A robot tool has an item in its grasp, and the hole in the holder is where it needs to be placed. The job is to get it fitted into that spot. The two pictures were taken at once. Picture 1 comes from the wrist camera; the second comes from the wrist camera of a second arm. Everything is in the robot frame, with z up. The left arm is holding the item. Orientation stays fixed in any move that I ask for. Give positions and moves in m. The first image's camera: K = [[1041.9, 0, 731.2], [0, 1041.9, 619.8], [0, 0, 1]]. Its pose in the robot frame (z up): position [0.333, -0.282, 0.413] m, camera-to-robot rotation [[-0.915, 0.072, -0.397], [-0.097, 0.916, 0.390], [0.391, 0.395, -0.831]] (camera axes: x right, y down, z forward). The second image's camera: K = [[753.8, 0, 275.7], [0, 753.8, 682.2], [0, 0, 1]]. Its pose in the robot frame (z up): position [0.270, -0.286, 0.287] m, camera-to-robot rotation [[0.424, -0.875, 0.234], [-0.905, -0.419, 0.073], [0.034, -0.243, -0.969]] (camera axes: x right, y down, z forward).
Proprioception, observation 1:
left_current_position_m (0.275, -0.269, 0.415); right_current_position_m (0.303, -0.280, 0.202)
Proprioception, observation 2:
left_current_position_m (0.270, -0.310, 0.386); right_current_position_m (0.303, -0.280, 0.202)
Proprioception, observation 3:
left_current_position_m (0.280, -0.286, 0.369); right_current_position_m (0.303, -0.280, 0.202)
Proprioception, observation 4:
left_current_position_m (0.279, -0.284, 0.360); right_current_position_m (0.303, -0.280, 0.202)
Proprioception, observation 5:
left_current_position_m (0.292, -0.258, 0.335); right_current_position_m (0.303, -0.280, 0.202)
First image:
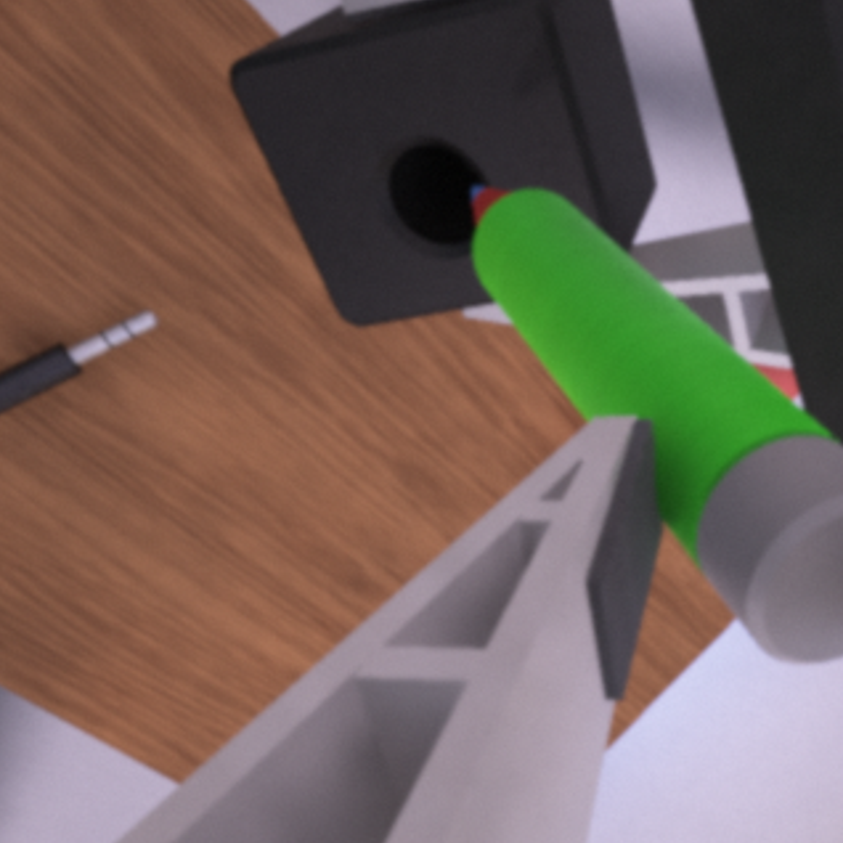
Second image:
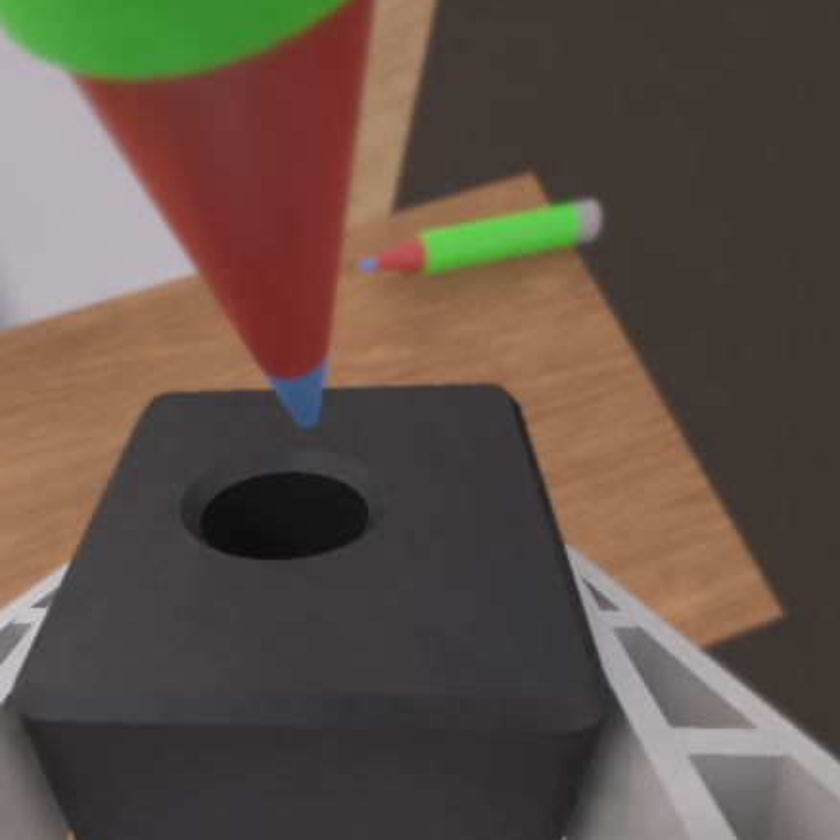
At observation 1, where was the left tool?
(0.275, -0.269, 0.415)
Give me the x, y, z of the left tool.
(0.292, -0.258, 0.335)
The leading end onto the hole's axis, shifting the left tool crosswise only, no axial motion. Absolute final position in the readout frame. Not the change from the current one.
(0.302, -0.251, 0.328)
